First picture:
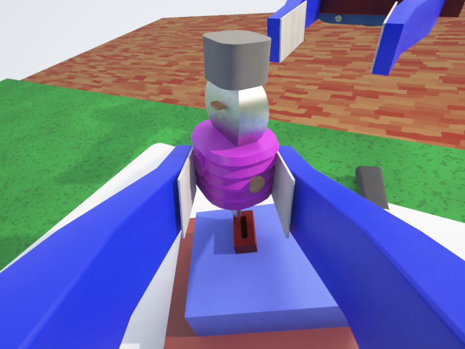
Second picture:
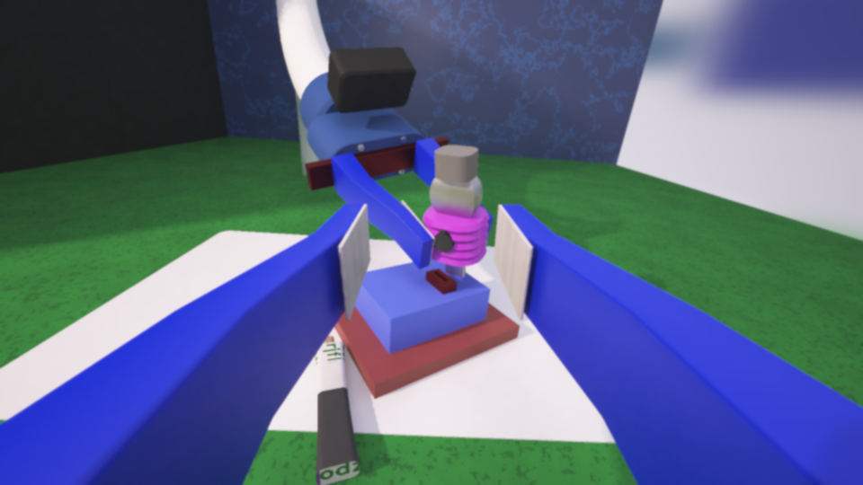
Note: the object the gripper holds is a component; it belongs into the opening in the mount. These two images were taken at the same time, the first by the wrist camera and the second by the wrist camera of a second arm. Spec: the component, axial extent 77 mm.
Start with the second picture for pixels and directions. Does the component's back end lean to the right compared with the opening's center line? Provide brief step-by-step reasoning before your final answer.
Bottom at (455, 273)
50 mm back along its center line: (455, 199)
If it were straight, that would be at (464, 195)
The difference has a component of 7.9 px to the left
At about 1.81 px/mm, that's 7.9 / 1.81 = 4.4 mm
Its back end leans asin(4.4 / 50) = 5° that way, so its bottom points to the right
Answer: no
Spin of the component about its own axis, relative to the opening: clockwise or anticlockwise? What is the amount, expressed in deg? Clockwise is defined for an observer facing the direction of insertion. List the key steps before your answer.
Across its bottom, its midline runs from (446, 271) to (464, 276)
Matched to the opening, that would run from (449, 269) to (461, 278)
So it's rolled about 30° anticlockwise
Answer: 30 degrees anticlockwise
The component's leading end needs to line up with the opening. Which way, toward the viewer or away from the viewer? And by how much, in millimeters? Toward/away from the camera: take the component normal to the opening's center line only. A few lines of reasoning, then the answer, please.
The second picture: bottom at (455, 273), opening at (441, 276)
The first picture: bottom at (232, 209), opening at (243, 226)
Let g be the gap along the axis, d the offset away from the second picture's camera, and s the offset to the right in the second picture
s ≈ 8.5 mm
In the second picture it looks 2.4 mm out along the axis: 0.88 g + 0.47 d - 0.01 s = 2.4
In the first picture it looks 9.5 mm out along the axis: 0.6 g - 0.56 d + 0.56 s = 9.5
Solving: g = 4.7 mm, d = -3.5 mm
Answer: 3.5 mm away
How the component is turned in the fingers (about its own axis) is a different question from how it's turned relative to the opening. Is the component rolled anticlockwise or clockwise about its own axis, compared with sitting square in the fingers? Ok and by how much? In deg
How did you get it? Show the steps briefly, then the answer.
Across its bottom, its midline runs from (446, 271) to (464, 276)
Square in the fingers, that would run from (449, 269) to (461, 278)
So it's rolled about 30° anticlockwise
Answer: 30 degrees anticlockwise
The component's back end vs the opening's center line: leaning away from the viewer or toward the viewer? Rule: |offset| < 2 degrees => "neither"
toward
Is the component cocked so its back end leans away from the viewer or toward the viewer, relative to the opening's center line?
toward
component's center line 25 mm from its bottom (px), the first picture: (233, 168)
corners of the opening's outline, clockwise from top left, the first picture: (239, 216), (246, 215), (247, 238), (240, 238)
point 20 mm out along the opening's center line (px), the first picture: (238, 199)
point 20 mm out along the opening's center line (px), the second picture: (444, 247)
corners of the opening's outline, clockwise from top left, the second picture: (433, 272), (437, 271), (449, 280), (445, 281)
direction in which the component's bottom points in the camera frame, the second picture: [0.03, 0.86, 0.52]
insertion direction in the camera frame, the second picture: [-0.07, 0.92, 0.38]
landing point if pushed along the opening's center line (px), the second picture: (454, 280)
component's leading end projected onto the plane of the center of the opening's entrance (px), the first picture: (234, 215)
